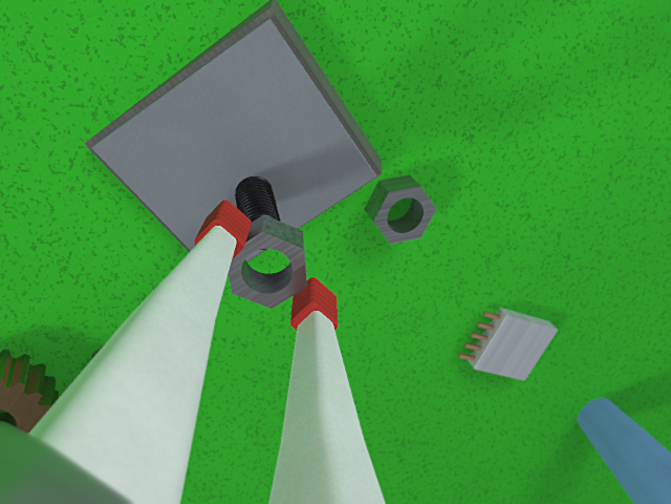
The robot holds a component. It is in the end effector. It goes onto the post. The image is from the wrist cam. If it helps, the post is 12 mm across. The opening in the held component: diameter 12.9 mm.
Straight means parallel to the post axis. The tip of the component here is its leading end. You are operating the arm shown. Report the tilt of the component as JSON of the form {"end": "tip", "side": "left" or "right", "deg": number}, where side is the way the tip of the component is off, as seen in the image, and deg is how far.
{"end": "tip", "side": "right", "deg": 6.9}
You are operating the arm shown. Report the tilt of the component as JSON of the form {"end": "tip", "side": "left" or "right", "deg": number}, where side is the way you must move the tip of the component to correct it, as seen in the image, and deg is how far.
{"end": "tip", "side": "left", "deg": 6.9}
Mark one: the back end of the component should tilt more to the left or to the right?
right
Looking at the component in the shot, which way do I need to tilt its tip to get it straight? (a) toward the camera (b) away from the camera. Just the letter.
a
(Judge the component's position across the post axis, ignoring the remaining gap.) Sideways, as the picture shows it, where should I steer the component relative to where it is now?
Further left
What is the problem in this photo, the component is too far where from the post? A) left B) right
B
